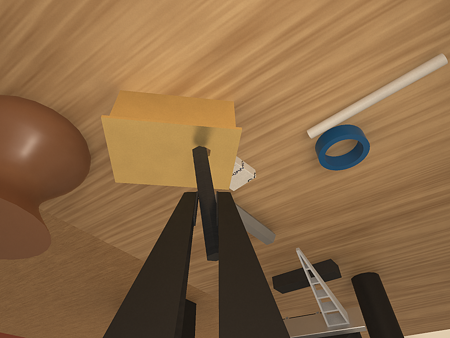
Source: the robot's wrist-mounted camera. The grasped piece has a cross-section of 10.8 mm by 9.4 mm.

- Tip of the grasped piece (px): x=199, y=151
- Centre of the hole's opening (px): x=203, y=152
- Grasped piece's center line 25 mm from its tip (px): x=204, y=181
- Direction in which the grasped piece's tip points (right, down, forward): [-0.17, -0.76, 0.62]
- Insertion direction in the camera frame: [-0.02, -0.72, 0.69]
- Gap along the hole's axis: 5.1 mm
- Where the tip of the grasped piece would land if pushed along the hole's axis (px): x=199, y=146
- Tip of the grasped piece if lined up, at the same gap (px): x=202, y=157
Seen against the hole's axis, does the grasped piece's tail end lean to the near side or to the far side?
Far side
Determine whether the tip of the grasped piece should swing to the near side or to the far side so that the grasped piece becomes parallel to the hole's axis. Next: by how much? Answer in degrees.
4 degrees to the far side
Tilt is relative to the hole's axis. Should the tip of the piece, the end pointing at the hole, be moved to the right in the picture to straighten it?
Yes
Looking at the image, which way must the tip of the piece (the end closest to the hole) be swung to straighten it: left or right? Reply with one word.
right
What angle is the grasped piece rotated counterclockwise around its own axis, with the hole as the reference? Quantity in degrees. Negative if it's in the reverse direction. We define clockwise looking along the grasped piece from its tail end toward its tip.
6
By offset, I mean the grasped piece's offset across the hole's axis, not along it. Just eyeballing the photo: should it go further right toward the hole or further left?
It should go further right.
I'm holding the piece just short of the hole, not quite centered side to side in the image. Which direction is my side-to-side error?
Leftward.
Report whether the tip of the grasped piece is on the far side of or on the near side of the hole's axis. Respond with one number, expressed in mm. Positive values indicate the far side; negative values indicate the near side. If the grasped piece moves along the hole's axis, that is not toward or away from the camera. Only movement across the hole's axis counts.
-5.5
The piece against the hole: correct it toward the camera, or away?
away
